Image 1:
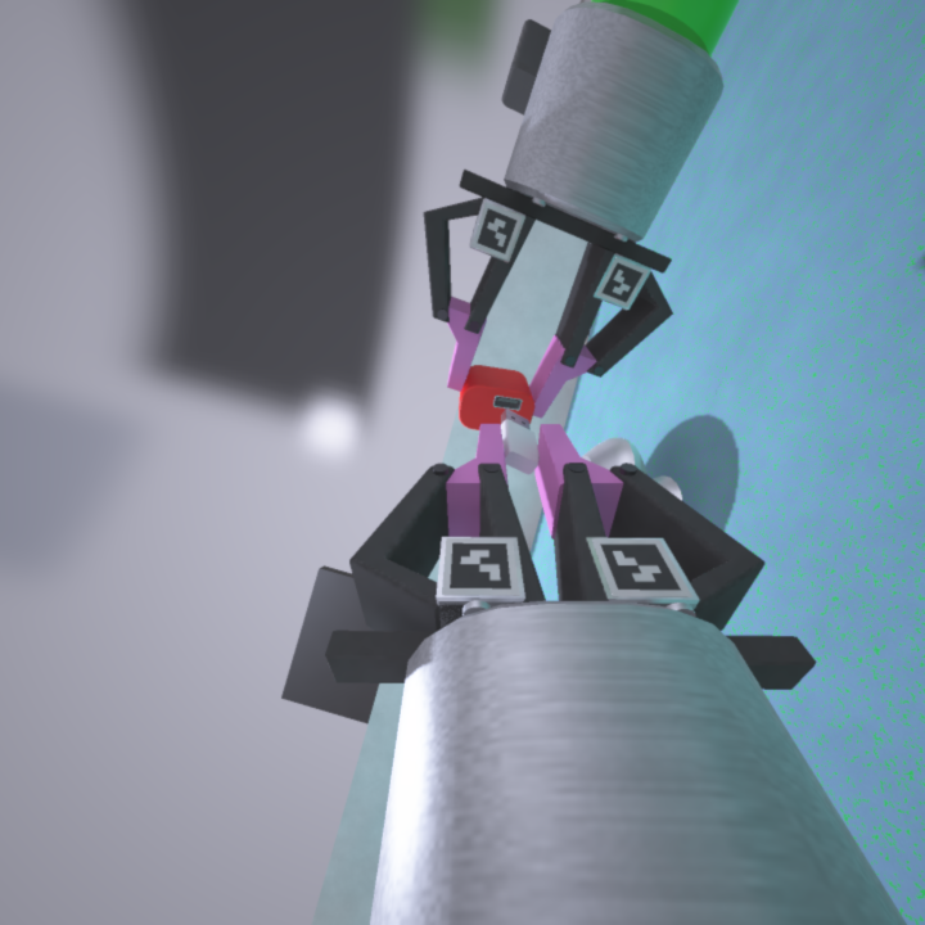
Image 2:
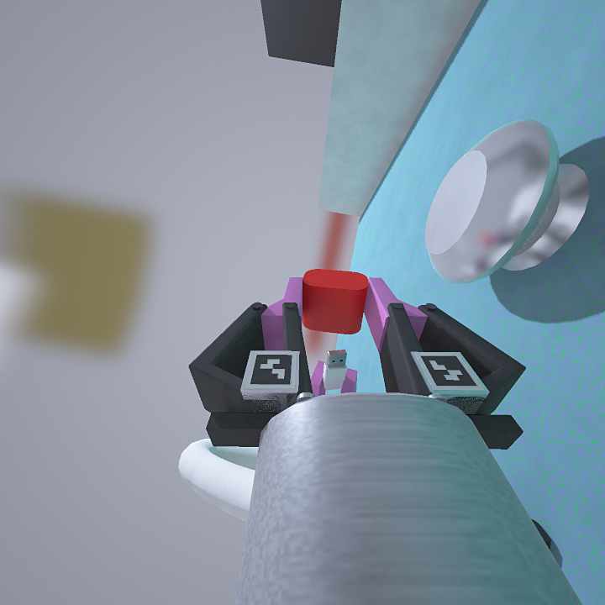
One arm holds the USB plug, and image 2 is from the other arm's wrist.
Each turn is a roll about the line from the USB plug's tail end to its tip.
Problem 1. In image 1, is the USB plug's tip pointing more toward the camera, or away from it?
away
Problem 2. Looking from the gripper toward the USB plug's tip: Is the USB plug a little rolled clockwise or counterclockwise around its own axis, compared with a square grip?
clockwise
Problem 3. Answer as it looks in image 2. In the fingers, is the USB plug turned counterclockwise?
yes
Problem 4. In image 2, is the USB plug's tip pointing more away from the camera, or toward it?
toward
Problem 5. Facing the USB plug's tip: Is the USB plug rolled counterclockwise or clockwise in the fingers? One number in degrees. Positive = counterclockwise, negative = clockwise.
29
